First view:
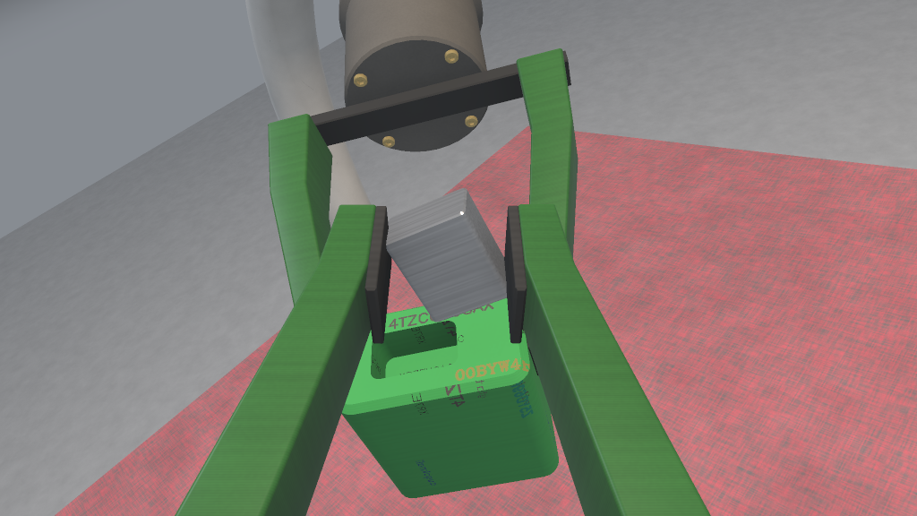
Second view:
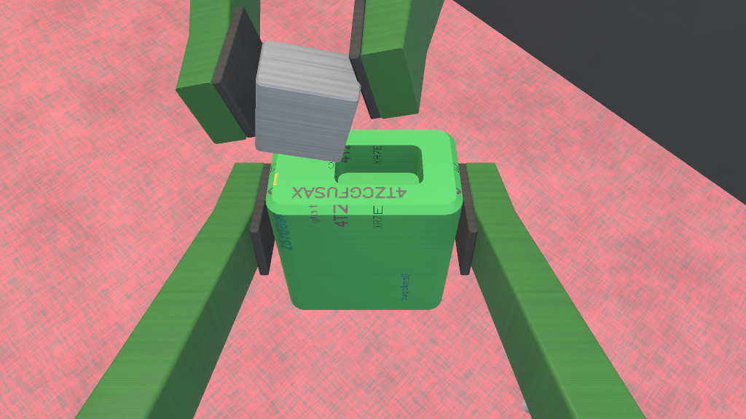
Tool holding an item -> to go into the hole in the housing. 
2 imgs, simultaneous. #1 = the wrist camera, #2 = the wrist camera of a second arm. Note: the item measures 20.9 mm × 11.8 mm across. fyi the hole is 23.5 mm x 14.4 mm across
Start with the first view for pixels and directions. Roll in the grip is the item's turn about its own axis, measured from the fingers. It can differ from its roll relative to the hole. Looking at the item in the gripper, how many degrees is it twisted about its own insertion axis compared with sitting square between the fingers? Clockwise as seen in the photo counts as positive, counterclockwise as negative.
3°
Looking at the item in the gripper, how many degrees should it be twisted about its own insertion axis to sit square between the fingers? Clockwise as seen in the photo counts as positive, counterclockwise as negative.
-3°
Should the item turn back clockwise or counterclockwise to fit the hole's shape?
counterclockwise
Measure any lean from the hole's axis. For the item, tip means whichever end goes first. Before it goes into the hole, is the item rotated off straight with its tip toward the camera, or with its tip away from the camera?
It's rotated with its tip toward the camera.
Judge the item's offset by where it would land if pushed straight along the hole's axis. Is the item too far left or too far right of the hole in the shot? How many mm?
Right, 19.3 mm
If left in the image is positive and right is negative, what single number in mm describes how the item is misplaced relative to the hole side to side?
-19.3 mm
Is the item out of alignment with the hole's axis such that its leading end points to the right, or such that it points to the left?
right
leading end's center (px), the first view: [473, 295]
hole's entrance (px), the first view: [413, 349]
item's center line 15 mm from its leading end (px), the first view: [445, 250]
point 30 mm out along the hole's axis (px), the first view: [375, 275]
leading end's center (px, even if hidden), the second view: [300, 137]
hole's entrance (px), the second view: [378, 164]
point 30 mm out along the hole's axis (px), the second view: [380, 73]
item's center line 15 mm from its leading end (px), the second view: [306, 100]
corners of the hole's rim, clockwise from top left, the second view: [336, 145], [421, 145], [424, 184], [333, 184]
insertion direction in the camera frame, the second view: [0.00, 0.61, 0.79]
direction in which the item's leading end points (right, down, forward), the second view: [-0.20, 0.41, 0.89]
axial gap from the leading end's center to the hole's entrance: 1.29 cm
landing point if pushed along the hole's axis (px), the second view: [306, 172]
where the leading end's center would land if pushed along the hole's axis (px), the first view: [484, 326]
